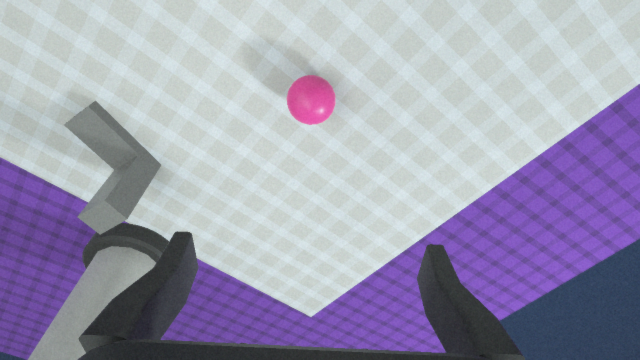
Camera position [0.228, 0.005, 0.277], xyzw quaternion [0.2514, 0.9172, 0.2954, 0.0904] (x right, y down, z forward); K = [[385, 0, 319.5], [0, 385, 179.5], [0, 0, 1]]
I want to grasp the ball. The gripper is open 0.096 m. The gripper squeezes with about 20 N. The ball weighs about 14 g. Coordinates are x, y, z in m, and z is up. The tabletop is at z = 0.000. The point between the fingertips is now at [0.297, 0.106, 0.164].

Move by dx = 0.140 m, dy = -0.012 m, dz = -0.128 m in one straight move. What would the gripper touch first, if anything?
The stepped block

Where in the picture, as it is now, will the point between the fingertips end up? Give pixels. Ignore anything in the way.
[157, 187]

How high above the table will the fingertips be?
0.036 m

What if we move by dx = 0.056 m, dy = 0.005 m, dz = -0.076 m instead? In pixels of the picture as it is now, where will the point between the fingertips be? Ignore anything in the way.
[244, 203]

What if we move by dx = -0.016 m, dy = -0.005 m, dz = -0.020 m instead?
[335, 203]
